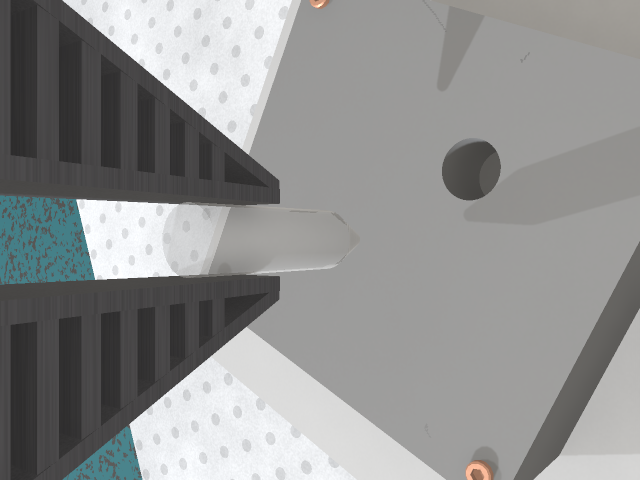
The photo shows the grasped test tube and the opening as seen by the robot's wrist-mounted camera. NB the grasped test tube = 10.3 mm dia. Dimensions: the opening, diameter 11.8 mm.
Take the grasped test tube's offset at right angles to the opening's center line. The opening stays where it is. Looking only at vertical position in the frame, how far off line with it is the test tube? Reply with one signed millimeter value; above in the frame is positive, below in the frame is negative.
-15.1 mm
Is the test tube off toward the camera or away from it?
away
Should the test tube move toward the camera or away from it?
toward
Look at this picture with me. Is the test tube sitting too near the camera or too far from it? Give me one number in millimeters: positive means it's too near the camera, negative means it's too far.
-15.2 mm
